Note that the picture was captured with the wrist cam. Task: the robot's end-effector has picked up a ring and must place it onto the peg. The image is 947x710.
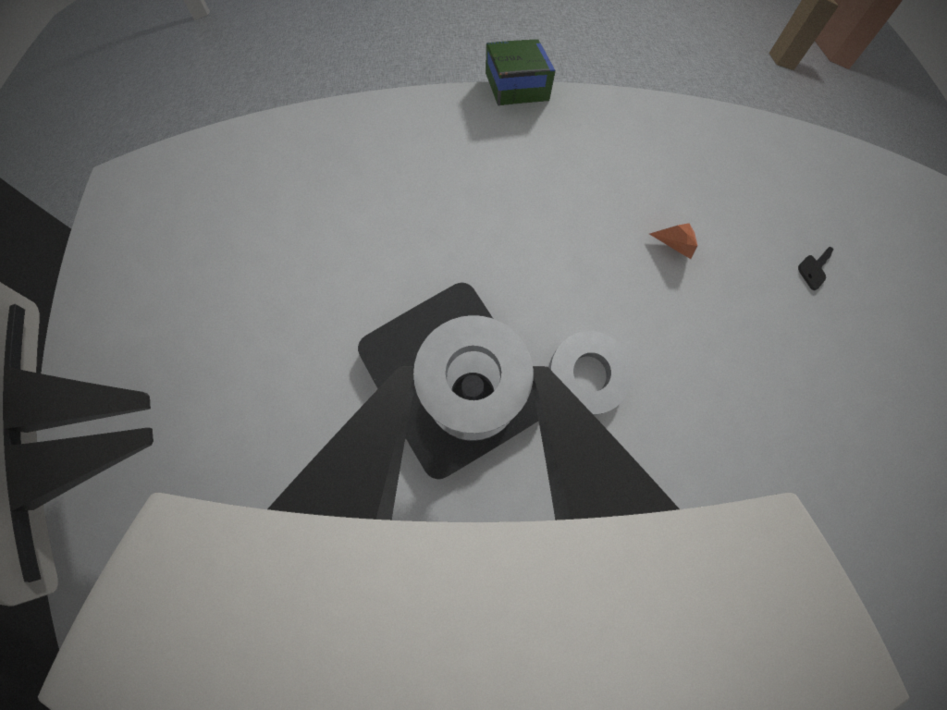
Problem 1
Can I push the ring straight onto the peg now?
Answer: Yes. It's lined up and straight, so slide it straight on.
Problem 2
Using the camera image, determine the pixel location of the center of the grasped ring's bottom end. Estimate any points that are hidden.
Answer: x=473, y=377
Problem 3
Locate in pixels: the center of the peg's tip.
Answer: x=472, y=385
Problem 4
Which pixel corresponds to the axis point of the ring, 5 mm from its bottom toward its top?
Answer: x=473, y=374
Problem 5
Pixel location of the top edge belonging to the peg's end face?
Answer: x=472, y=375
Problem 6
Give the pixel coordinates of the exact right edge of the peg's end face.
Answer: x=483, y=385
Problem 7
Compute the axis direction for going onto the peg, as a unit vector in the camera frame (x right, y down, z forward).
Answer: [0.00, 0.23, 0.97]
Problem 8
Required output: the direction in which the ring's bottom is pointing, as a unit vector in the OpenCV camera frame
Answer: [0.00, 0.24, 0.97]
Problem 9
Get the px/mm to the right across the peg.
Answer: 2.3
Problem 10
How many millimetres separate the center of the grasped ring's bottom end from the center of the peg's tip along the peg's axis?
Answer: Unclear from nearly end-on: probably 12 to 31 mm. A look from the side would settle it.
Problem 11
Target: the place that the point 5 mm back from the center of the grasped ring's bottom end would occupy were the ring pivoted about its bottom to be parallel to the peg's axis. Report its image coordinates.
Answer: x=473, y=374
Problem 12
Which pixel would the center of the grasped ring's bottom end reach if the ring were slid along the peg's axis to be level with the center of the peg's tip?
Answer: x=473, y=383
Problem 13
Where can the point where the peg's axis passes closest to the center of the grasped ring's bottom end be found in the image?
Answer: x=472, y=379
